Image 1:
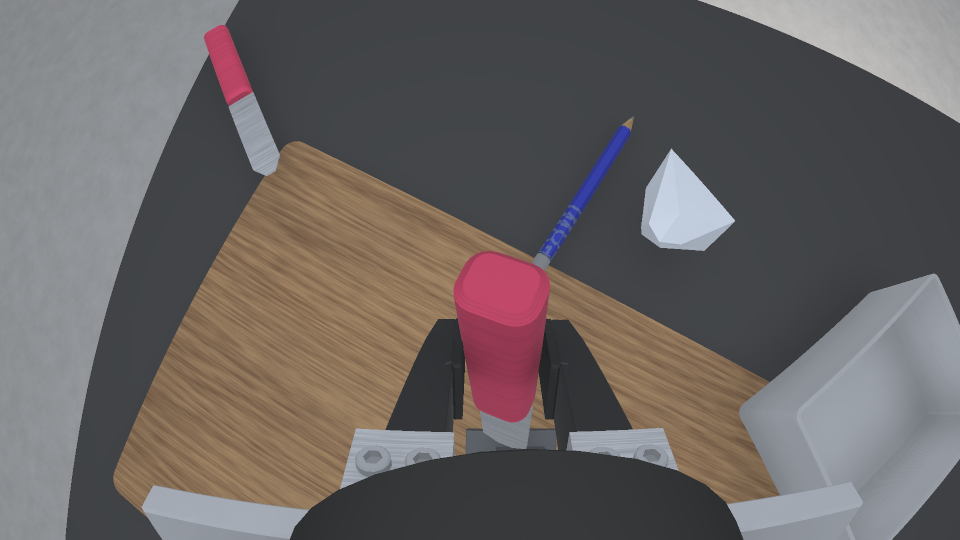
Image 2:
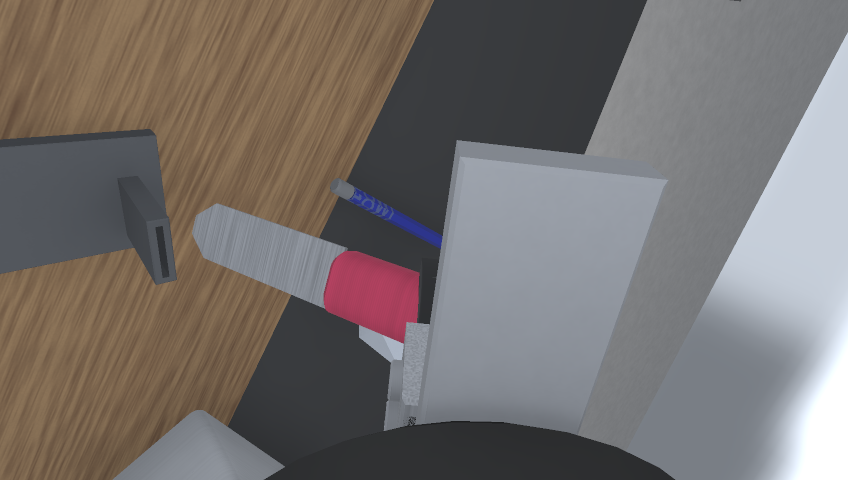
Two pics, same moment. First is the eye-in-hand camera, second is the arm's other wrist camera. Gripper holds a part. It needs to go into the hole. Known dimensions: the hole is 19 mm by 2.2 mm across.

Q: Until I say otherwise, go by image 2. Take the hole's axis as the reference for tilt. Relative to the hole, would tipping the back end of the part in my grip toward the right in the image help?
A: No
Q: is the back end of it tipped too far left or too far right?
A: right
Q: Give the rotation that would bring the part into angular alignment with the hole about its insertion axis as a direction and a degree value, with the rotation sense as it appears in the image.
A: anticlockwise 23 deg
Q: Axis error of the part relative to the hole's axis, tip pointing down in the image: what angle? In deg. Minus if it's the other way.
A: 0
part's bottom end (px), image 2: [194, 224]
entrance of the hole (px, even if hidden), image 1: [527, 466]
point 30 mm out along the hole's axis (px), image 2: [192, 298]
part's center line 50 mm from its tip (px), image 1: [504, 406]
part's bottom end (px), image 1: [505, 444]
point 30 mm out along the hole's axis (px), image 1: [535, 480]
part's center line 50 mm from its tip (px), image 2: [312, 269]
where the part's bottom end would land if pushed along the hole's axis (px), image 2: [191, 220]
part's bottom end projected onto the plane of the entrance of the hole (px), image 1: [504, 443]
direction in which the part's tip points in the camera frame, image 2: [-0.86, -0.27, 0.42]
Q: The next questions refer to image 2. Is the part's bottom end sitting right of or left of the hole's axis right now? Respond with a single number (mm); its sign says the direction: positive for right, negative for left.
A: 11.2
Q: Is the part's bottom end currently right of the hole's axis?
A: yes
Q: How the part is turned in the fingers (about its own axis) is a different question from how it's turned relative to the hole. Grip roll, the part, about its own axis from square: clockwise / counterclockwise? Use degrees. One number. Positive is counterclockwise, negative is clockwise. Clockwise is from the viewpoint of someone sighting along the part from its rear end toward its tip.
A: -23
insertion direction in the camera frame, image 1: [0.00, 0.21, 0.98]
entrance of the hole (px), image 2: [162, 252]
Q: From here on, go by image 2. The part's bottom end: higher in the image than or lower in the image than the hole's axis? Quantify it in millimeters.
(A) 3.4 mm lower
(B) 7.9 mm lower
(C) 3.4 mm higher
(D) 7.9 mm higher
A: D
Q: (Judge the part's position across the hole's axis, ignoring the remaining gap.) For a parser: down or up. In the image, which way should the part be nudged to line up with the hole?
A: down
